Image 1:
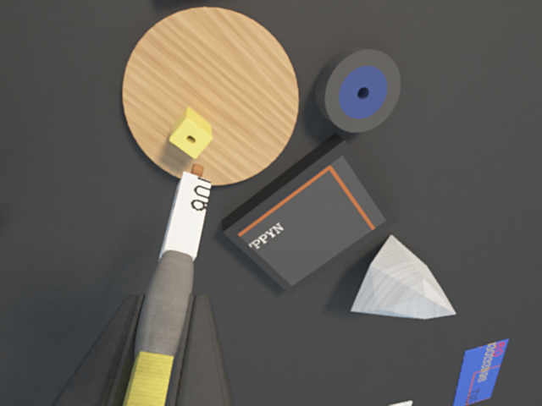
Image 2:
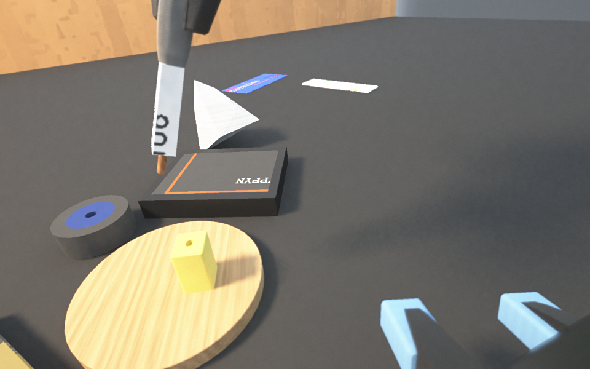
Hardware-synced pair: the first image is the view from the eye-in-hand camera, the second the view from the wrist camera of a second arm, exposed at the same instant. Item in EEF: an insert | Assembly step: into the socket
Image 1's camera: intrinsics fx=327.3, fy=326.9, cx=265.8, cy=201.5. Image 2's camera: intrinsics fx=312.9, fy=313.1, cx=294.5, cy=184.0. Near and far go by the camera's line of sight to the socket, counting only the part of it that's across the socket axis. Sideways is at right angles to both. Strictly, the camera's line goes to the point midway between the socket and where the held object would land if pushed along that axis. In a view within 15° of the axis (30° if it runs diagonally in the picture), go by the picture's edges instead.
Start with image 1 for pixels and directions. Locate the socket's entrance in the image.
(191, 139)
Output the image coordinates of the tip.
(198, 167)
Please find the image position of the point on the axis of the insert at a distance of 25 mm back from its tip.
(184, 228)
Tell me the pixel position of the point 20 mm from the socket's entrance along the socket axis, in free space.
(190, 157)
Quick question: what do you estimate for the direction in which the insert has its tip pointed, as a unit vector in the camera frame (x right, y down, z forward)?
[0.01, -0.72, 0.69]
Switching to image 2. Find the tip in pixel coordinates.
(161, 172)
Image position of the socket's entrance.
(189, 243)
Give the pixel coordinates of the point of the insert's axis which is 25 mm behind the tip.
(168, 96)
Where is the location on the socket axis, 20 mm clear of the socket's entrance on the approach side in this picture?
(174, 198)
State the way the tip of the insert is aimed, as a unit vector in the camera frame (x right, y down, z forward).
[-0.26, 0.87, 0.41]
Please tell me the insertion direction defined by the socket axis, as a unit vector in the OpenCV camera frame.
[0.08, 0.85, 0.53]
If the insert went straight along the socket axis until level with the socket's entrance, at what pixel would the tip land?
(184, 240)
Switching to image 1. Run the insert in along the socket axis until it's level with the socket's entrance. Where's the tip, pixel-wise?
(198, 138)
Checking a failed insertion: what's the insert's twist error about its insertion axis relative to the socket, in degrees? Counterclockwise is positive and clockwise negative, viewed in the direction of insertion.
18.0°
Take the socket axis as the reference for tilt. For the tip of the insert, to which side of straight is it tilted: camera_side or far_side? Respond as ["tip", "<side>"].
["tip", "camera_side"]
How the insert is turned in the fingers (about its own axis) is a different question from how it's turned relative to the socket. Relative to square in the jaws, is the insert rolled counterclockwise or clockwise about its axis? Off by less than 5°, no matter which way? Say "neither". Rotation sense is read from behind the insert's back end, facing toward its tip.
clockwise
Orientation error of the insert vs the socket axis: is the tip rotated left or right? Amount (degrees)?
8.0° right
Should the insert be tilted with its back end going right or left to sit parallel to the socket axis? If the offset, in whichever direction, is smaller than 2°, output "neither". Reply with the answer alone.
right
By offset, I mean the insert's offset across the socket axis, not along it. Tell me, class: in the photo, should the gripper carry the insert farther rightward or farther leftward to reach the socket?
It should carry it farther leftward.
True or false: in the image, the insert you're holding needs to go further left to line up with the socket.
True
